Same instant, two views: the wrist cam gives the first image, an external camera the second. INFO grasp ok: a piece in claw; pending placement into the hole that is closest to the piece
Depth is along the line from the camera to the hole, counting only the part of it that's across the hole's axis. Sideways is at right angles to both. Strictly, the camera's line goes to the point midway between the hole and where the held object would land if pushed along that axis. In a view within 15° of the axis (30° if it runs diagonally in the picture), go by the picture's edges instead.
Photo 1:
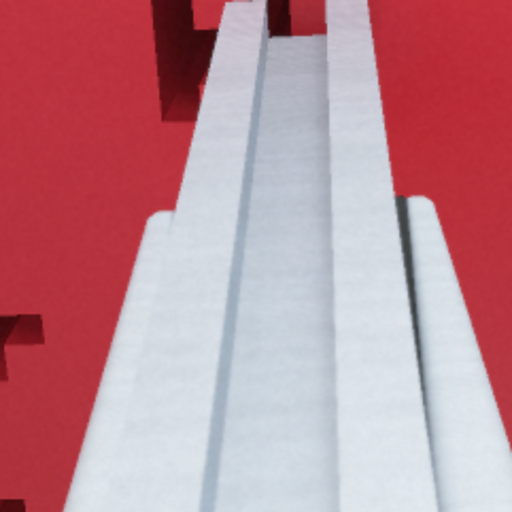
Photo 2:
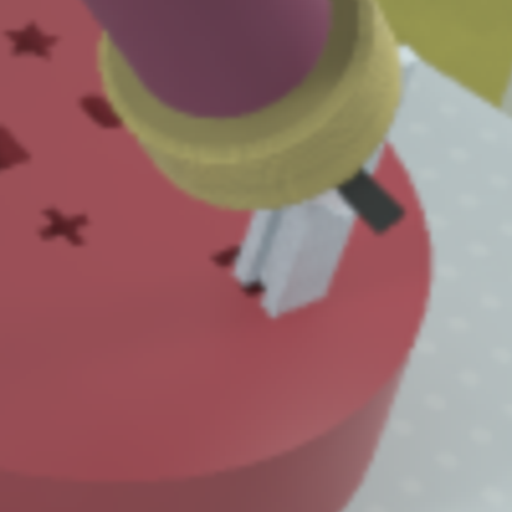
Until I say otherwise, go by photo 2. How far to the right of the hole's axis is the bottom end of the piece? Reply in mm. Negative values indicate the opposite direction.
7.3

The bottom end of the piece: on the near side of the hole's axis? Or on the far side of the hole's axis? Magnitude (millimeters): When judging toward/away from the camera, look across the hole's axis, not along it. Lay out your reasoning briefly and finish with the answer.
Photo 2: tip at (278, 284), hole at (254, 266)
Photo 1: tip at (299, 63), hole at (224, 57)
Let g be the gap along the axis, d the offset away from photo 2's camera, and s the offset to the right in photo 2
s ≈ 7.3 mm
In photo 2 it looks -2.8 mm out along the axis: 0.73 g + 0.68 d = -2.8
In photo 1 it looks 8.9 mm across the axis (right is positive): -0.92 d + 0.39 s = 8.9
Solving: g = 2.3 mm, d = -6.6 mm
Answer: near side, 6.6 mm

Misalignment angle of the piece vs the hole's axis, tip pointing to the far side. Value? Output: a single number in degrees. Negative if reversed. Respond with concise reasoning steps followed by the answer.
Tip at (278, 284)
30 mm back along its center line: (306, 211)
If it were straight, that would be at (302, 204)
The difference has a component of 5.0 px to the near side
At about 2.5 px/mm, that's 5.0 / 2.5 = 2.0 mm
Its tail end leans asin(2.0 / 30) = 4° that way, so its tip points to the far side
Answer: 4
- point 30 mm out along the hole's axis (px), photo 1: (177, 160)
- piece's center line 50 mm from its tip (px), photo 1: (291, 291)
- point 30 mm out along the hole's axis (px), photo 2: (277, 187)
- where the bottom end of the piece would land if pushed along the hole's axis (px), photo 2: (276, 290)
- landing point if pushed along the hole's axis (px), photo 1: (301, 57)

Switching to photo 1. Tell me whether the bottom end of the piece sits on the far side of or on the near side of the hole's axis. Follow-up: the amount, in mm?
near side, 3.4 mm

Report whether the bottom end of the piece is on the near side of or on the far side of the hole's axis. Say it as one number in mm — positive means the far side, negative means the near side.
-3.4

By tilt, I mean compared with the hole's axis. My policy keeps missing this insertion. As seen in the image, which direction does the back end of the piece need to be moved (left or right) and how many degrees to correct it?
Left, 5 degrees

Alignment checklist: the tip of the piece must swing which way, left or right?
right
